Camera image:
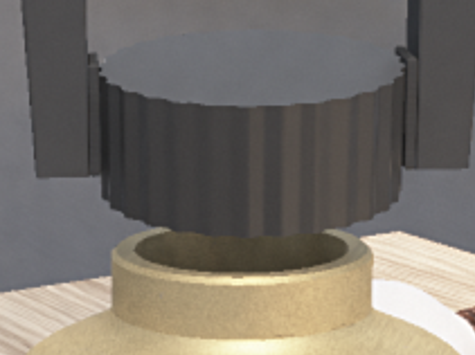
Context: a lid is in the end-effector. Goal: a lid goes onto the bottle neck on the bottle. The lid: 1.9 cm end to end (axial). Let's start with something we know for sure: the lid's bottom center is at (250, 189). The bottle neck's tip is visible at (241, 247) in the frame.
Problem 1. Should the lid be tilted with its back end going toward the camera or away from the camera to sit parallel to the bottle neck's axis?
Away
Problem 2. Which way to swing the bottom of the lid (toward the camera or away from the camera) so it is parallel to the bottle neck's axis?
Toward
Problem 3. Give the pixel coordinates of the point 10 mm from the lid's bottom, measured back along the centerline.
(250, 125)
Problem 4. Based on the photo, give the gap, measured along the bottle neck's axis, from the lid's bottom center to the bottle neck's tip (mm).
9.2 mm
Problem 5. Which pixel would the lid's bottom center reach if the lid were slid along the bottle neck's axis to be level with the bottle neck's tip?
(250, 247)
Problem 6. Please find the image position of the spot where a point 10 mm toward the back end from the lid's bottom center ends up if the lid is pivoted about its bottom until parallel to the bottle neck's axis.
(250, 124)
